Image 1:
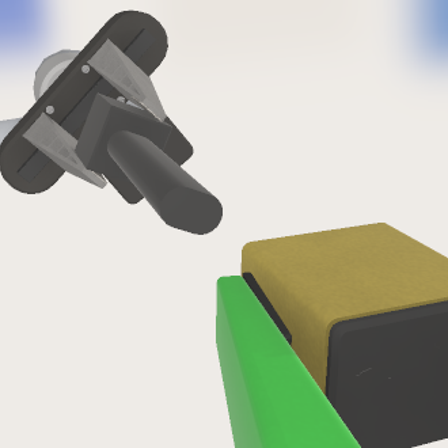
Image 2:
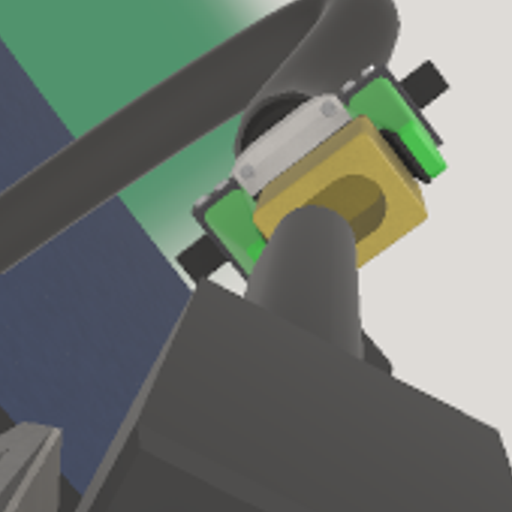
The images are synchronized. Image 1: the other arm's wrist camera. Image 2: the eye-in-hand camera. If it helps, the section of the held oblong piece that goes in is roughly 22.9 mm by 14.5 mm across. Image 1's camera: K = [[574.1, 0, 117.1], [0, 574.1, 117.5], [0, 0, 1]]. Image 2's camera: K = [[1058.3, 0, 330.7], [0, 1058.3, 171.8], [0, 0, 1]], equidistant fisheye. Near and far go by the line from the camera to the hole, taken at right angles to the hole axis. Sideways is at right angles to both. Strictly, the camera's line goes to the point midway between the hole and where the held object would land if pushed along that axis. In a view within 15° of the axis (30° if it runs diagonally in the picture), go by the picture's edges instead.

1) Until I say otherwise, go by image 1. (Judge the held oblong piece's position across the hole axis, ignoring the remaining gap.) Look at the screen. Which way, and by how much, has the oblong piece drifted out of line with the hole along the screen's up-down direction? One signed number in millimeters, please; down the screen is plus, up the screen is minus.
+7 mm
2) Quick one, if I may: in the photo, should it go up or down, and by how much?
Up, 7 mm
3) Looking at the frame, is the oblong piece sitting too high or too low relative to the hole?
Too low
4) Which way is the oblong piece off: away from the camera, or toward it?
away
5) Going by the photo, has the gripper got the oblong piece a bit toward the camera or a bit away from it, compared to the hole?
A bit away from the camera, 8 mm.
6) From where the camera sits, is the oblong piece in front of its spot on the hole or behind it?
behind
